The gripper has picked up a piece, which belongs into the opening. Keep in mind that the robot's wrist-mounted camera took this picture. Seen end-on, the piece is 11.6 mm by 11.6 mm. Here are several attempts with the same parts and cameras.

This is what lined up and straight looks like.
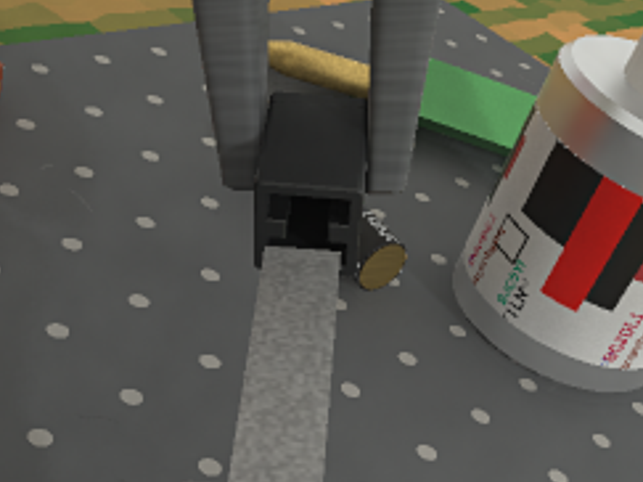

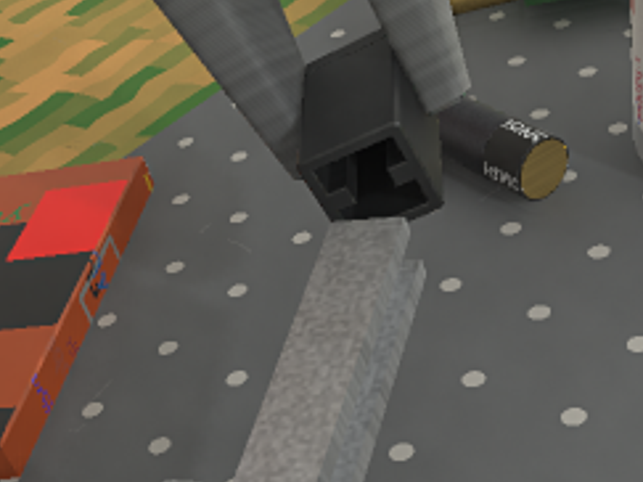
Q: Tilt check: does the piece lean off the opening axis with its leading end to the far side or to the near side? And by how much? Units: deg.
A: Near side, 7.0°
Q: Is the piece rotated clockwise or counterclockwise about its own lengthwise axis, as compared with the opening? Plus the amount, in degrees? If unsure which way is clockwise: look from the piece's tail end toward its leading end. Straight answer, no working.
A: Clockwise, 8.7°
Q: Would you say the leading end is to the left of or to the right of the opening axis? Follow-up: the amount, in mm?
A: Right, 1.4 mm
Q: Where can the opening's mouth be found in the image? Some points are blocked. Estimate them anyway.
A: [371, 187]
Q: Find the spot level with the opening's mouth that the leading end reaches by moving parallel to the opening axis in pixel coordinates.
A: [380, 201]
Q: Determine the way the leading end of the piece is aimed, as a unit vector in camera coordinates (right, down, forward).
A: [0.27, -0.82, 0.50]

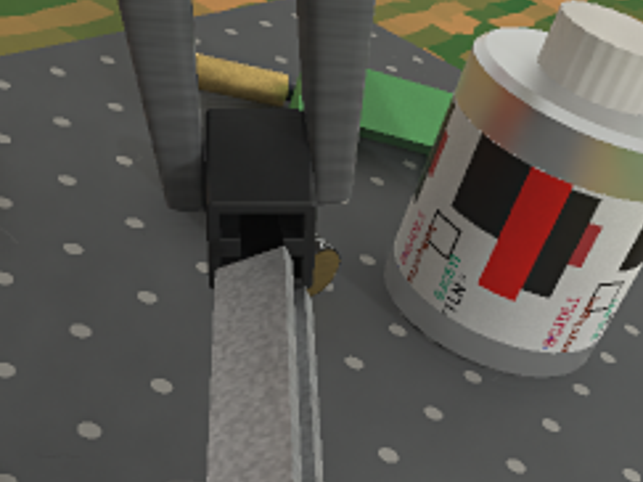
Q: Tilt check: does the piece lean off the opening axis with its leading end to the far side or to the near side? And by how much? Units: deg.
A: Far side, 2.0°
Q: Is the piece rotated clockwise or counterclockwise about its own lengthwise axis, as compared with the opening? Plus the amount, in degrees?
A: Counterclockwise, 23.6°
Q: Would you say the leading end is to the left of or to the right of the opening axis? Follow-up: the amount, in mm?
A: Right, 0.1 mm
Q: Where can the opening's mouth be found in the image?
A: [261, 248]
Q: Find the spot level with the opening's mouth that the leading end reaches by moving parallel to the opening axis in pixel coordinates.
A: [262, 252]
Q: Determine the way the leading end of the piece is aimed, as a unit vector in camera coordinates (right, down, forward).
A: [-0.05, -0.73, 0.69]

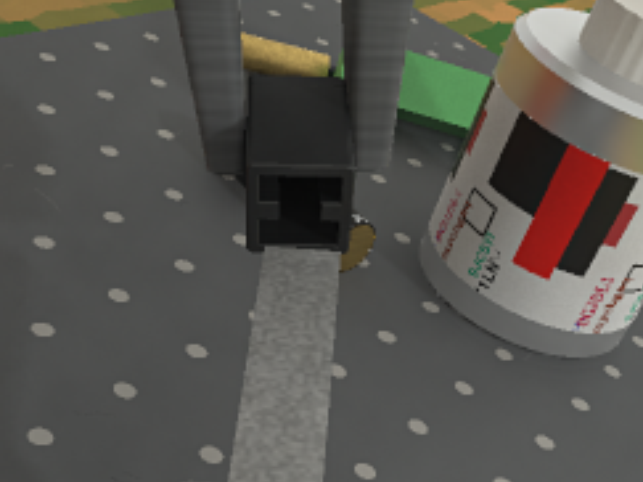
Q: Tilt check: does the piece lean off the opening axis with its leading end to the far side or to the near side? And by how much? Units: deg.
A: Far side, 0.3°
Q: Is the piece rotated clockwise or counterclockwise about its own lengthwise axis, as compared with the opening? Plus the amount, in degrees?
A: 0.0°
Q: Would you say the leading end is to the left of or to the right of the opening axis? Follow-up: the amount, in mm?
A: Left, 0.1 mm
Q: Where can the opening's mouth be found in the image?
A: [299, 212]
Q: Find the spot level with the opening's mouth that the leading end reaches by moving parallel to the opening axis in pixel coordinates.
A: [299, 220]
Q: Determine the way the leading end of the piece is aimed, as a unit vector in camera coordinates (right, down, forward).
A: [0.05, -0.75, 0.66]
